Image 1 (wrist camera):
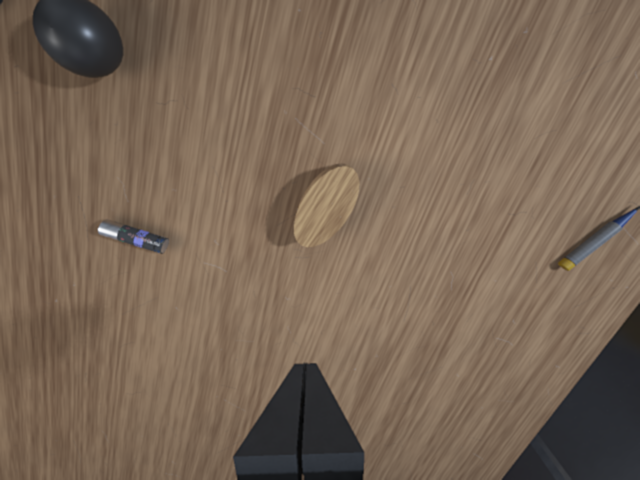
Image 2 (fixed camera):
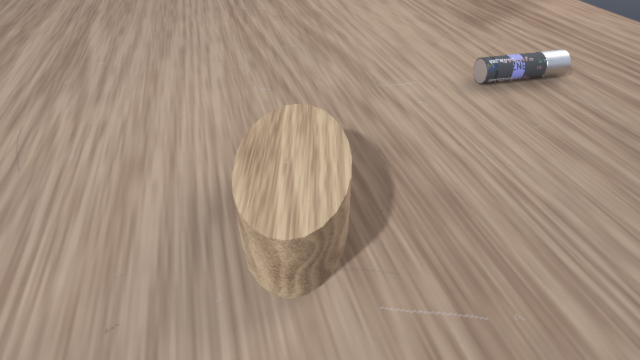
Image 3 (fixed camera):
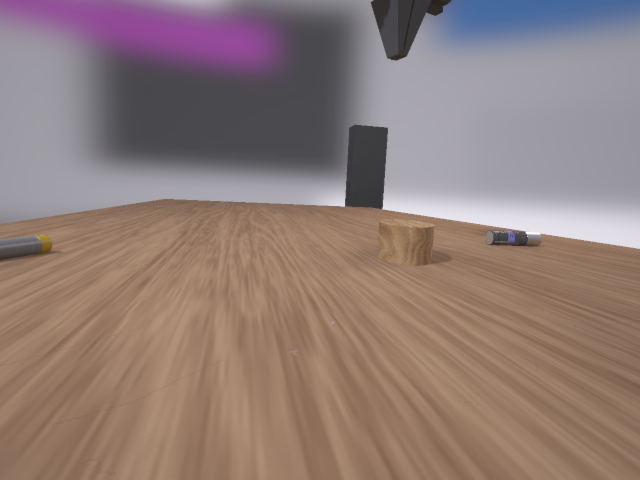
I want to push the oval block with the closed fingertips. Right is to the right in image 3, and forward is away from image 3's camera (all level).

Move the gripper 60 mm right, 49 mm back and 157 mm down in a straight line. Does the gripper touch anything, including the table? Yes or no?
No
